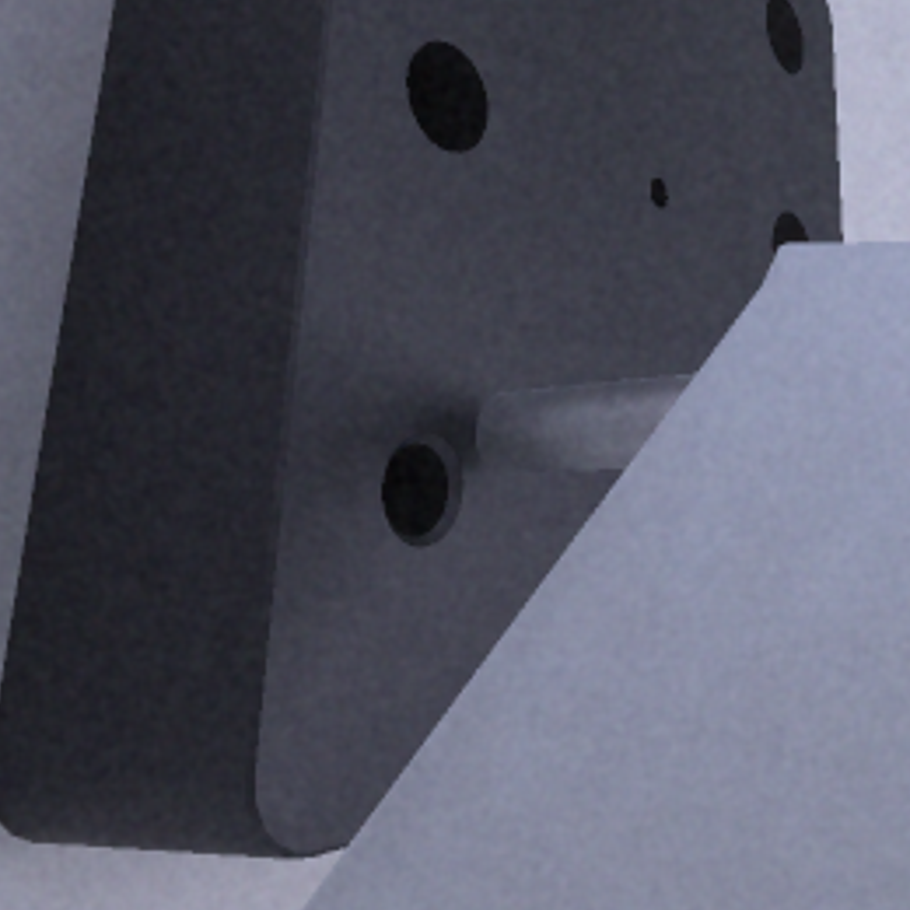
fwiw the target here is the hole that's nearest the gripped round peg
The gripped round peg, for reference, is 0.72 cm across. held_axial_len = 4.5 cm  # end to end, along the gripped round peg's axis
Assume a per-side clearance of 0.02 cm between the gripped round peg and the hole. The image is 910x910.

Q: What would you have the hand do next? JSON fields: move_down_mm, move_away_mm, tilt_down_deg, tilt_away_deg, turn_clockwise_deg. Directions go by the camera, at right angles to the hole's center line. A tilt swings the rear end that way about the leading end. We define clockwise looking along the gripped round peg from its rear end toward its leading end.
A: {"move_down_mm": 3.9, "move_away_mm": -6.7, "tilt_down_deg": -1, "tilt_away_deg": 0, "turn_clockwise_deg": 0}
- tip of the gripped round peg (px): (504, 433)
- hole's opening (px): (424, 489)
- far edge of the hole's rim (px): (456, 484)
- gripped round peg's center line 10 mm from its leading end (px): (599, 426)
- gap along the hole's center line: 2.8 mm
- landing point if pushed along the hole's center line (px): (478, 436)
